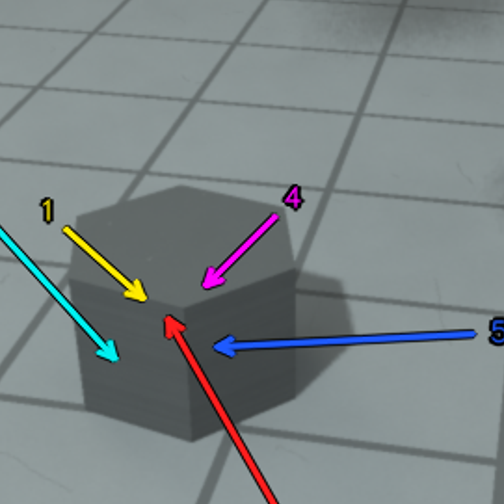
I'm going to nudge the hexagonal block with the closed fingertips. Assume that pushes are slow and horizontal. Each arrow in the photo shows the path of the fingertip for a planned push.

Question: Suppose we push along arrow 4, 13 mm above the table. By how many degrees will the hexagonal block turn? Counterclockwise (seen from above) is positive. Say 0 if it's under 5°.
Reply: 0
